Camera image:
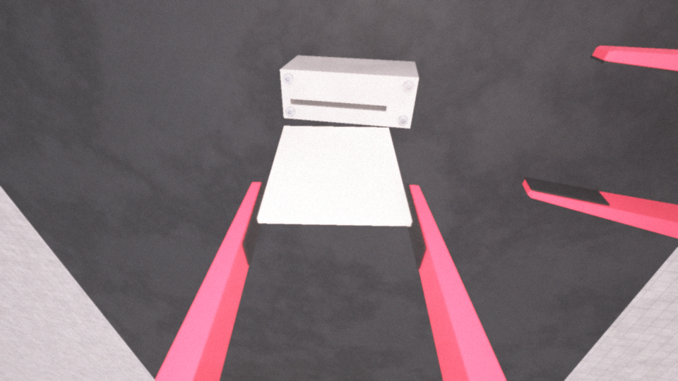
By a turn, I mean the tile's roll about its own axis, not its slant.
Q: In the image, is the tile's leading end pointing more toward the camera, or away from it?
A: away

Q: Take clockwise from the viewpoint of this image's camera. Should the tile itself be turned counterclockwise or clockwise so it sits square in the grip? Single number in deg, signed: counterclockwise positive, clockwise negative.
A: 0.0
